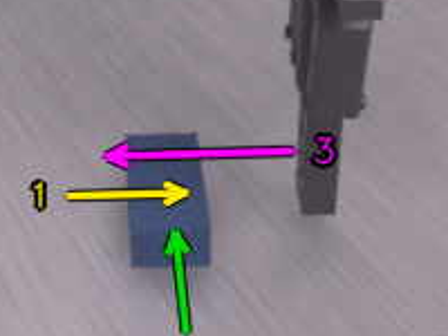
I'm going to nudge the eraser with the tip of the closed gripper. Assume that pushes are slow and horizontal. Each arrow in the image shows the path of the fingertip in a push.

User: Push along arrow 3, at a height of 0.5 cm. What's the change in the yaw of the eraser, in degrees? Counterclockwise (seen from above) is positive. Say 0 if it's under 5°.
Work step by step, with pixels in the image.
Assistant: The push goes from (292, 151) to (108, 156).
In the image, it goes mostly left.
The center of mass is at (165, 197).
The push's line passes above the center of mass.
Pushing left, above the center of mass, turns it counterclockwise.
Answer: 47
